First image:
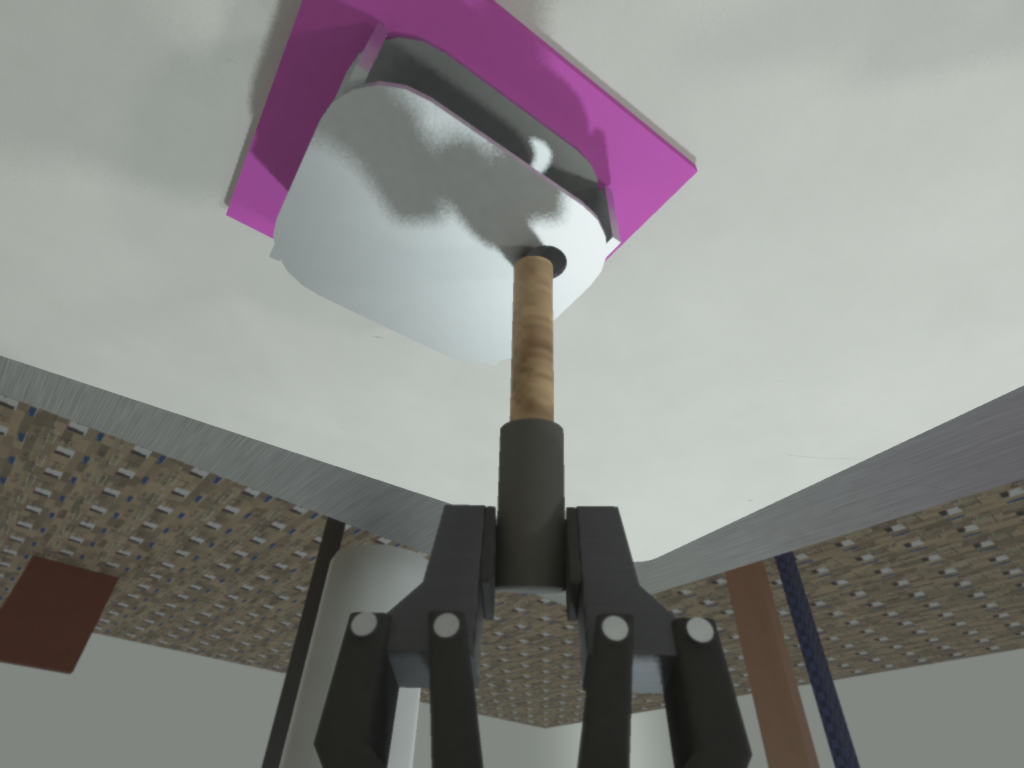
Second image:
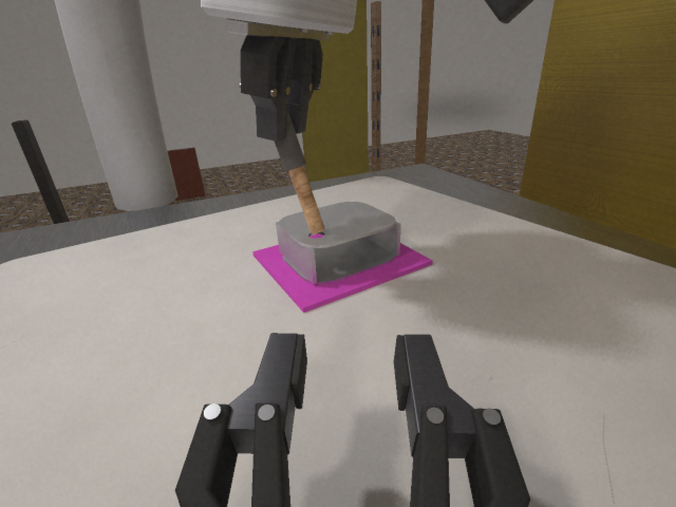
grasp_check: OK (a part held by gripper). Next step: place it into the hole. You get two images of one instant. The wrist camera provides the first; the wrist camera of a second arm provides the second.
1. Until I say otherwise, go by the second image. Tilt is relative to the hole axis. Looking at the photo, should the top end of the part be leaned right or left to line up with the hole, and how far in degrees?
Right, 14.4°
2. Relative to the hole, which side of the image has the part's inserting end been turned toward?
Right
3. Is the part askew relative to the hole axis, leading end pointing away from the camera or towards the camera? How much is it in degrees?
towards, 8.1°
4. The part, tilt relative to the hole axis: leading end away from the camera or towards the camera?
towards
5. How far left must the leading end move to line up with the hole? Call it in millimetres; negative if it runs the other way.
1.3
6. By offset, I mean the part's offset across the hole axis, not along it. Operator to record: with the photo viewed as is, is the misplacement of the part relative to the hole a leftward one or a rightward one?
Rightward
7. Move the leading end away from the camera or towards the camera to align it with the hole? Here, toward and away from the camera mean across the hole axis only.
towards
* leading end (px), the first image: (533, 267)
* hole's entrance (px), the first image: (545, 263)
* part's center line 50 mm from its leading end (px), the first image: (531, 434)
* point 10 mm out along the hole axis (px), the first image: (546, 285)
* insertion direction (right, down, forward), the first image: [0.03, -0.76, 0.65]
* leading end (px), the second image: (317, 230)
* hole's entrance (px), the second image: (316, 234)
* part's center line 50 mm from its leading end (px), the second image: (294, 165)
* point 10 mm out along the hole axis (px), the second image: (315, 222)
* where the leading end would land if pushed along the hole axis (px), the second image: (318, 232)
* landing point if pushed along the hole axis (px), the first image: (533, 264)
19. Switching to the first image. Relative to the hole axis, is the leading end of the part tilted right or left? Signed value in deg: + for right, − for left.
0.5
